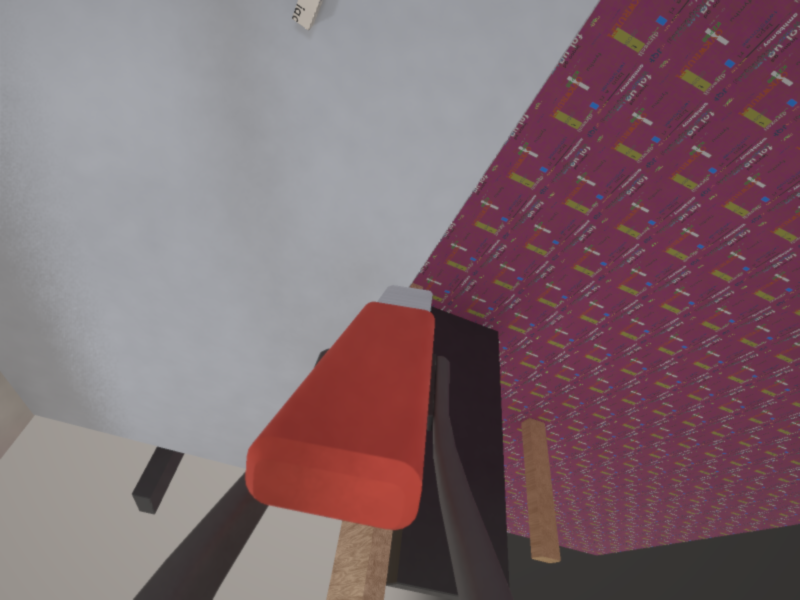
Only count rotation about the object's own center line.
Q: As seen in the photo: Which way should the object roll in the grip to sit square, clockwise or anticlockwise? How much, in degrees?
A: Anticlockwise, 6 degrees
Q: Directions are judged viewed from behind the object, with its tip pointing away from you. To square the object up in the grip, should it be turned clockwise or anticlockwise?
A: Anticlockwise
